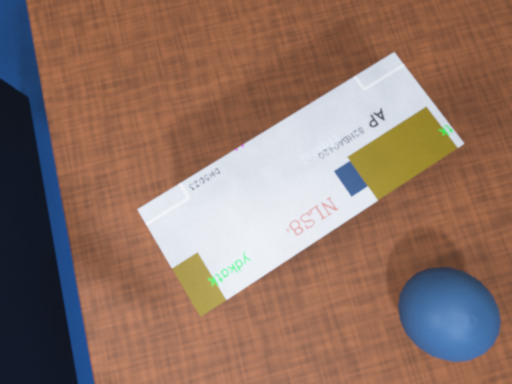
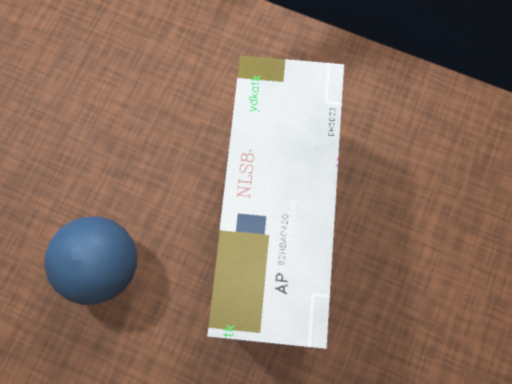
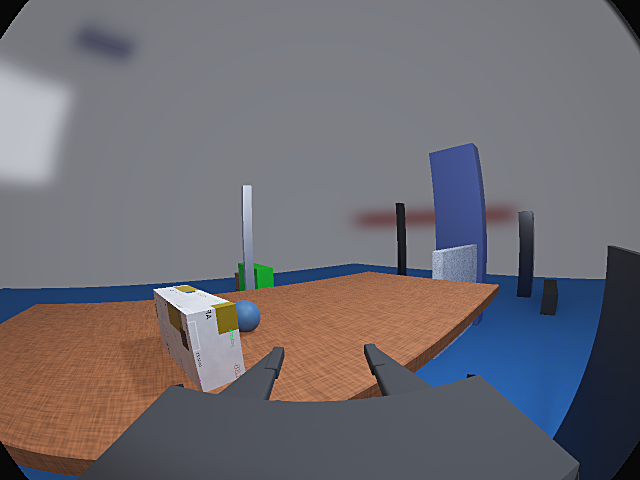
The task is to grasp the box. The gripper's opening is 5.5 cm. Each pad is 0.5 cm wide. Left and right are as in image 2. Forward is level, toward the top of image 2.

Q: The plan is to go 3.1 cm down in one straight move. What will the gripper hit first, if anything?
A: Nothing
